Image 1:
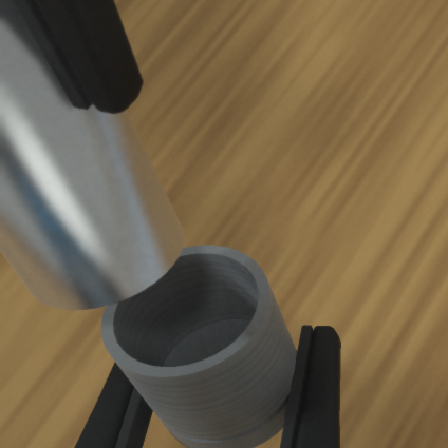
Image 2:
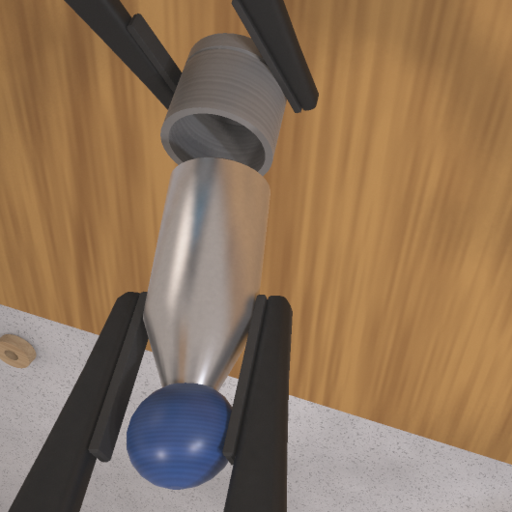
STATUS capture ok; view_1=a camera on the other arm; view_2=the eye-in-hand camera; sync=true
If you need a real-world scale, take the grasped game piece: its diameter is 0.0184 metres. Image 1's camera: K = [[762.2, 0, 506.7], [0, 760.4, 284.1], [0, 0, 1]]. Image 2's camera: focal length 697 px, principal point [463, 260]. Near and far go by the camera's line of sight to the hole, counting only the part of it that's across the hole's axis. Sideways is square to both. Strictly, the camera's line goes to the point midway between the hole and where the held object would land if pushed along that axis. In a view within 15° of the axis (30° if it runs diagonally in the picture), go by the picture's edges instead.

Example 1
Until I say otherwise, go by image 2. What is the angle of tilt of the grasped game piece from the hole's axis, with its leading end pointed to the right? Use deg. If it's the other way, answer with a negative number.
-5.7

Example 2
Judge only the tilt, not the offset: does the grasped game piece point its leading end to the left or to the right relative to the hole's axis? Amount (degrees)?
5.7° left

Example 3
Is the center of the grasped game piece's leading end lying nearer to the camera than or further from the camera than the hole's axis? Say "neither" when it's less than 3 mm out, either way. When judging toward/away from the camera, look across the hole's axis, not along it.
Nearer

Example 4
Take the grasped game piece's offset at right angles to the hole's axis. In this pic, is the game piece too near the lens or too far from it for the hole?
Too near

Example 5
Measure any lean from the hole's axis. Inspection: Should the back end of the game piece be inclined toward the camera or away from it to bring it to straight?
The back end should be inclined 3.2° toward the camera.

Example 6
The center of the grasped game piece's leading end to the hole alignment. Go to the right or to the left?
Left
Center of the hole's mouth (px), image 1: [186, 306]
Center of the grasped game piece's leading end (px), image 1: [108, 257]
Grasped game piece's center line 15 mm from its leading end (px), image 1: [50, 158]
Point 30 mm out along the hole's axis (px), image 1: [91, 140]
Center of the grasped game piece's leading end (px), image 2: [221, 185]
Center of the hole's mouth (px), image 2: [217, 148]
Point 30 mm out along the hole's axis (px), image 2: [181, 267]
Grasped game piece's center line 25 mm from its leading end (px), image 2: [203, 301]
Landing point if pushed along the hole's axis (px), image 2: [234, 138]
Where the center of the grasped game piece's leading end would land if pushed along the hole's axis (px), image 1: [147, 316]
